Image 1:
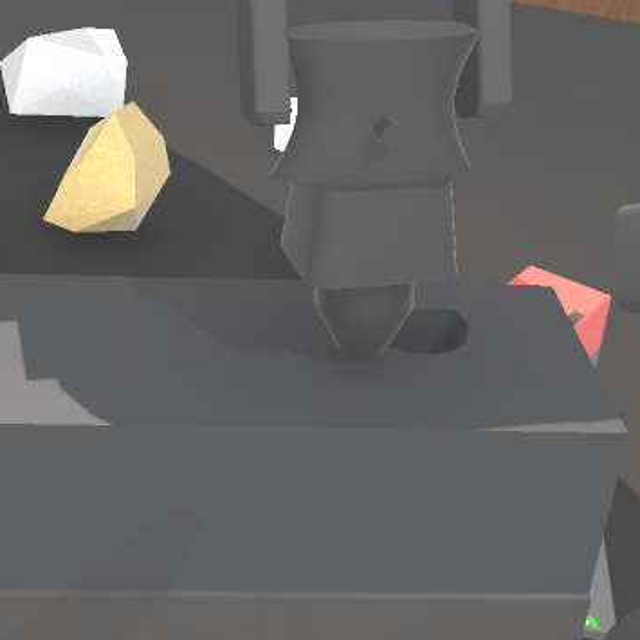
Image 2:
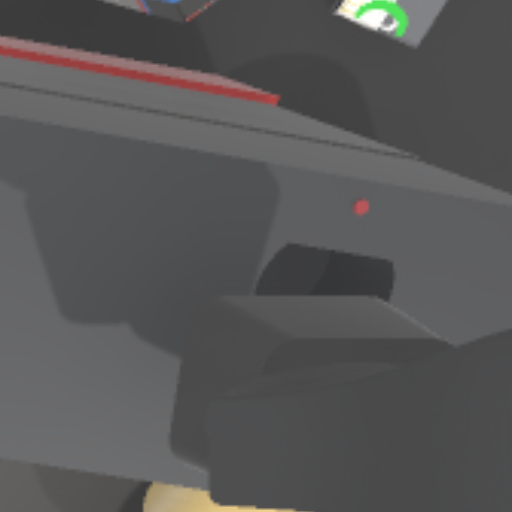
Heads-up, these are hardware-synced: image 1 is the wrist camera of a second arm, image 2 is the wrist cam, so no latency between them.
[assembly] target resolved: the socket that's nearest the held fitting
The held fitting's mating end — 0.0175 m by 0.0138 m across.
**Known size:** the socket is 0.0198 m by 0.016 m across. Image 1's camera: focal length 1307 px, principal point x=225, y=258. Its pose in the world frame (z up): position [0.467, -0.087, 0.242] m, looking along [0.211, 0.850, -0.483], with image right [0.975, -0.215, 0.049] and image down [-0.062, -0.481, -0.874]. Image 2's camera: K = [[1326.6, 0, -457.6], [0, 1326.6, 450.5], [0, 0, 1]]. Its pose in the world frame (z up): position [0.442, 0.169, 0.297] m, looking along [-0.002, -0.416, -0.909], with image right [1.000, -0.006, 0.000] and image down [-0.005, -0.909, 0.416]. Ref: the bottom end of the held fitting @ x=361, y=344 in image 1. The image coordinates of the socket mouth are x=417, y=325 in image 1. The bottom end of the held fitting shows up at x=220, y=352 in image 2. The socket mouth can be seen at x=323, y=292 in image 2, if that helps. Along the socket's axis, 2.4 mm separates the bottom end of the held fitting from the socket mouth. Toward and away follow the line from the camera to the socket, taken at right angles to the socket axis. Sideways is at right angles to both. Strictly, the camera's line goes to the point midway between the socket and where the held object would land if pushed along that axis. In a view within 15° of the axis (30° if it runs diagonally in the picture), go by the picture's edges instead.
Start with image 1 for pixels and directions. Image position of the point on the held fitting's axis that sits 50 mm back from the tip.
x=378, y=74

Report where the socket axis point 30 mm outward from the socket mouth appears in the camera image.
x=438, y=182

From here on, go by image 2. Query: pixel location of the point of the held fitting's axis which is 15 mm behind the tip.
x=273, y=379

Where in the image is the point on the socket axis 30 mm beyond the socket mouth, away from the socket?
x=453, y=367

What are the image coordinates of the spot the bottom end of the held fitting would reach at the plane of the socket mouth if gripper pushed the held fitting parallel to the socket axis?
x=213, y=346

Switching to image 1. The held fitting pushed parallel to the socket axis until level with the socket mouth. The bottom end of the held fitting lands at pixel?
x=359, y=355

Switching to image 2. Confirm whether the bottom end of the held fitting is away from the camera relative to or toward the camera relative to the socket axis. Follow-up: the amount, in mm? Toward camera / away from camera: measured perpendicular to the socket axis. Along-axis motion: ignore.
Toward, 8 mm

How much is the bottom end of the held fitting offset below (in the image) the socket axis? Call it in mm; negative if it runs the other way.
+14

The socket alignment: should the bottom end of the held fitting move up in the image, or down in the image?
Up

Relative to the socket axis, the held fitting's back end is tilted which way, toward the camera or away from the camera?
Toward

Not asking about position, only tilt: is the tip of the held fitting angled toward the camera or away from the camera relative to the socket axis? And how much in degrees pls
Away, 3.7°

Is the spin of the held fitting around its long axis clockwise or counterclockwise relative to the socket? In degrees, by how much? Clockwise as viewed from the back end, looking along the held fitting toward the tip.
Counterclockwise, 9.7°

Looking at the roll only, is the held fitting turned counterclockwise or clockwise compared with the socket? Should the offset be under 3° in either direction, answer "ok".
Counterclockwise

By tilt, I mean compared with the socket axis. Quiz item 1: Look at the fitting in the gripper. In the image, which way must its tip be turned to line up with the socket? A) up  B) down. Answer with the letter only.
A

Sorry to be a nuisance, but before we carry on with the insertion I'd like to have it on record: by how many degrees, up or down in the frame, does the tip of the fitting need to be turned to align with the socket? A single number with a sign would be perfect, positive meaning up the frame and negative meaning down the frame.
+5.1°
